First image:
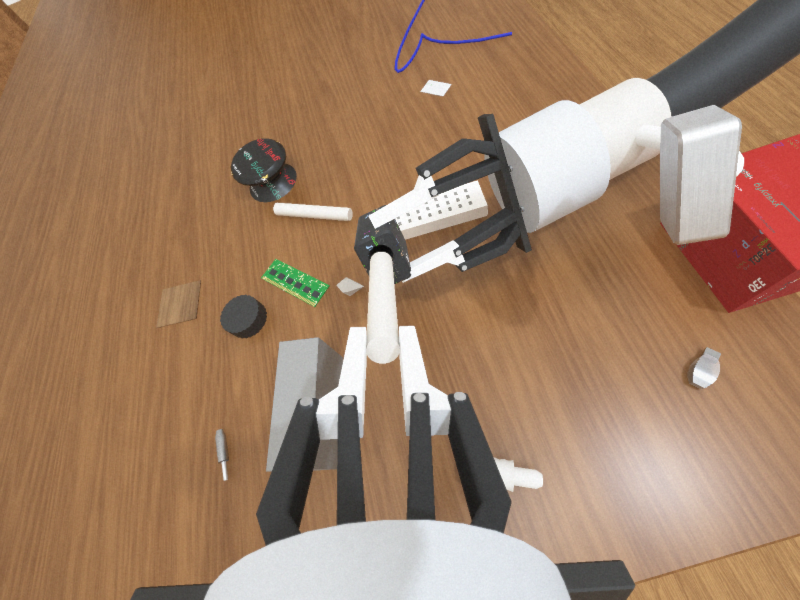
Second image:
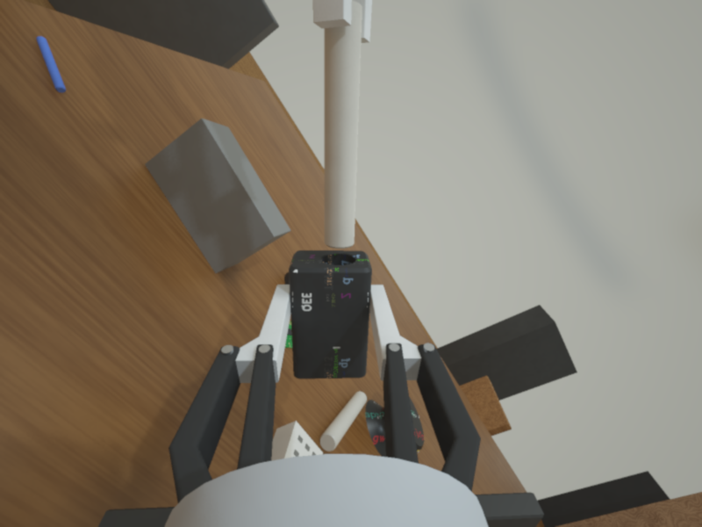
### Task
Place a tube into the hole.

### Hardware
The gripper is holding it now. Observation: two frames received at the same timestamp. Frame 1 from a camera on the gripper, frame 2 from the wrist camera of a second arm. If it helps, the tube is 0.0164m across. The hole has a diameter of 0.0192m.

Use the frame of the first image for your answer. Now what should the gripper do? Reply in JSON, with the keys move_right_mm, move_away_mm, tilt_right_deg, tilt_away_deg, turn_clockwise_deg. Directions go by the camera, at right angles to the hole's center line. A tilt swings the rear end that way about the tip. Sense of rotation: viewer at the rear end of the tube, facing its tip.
{"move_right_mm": 0.0, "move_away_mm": 0.0, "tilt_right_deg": 0, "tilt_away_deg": 0, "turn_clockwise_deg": 0}
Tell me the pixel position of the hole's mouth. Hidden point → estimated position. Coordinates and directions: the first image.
[381, 257]
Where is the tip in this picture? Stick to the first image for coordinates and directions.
[381, 261]
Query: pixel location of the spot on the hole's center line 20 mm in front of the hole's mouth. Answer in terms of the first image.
[381, 268]
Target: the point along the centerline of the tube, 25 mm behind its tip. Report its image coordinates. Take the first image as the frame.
[381, 276]
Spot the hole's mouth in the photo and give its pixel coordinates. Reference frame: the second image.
[338, 258]
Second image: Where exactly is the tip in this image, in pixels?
[339, 244]
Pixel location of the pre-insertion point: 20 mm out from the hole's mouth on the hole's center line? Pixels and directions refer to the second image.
[339, 223]
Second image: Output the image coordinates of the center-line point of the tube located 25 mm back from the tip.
[339, 198]
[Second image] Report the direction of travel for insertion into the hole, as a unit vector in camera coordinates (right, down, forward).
[-0.03, 0.93, 0.36]
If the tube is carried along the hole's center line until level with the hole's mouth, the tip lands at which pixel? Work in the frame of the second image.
[338, 258]
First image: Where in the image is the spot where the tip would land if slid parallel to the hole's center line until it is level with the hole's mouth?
[381, 257]
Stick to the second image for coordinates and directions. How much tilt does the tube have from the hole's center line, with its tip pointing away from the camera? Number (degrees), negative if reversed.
0
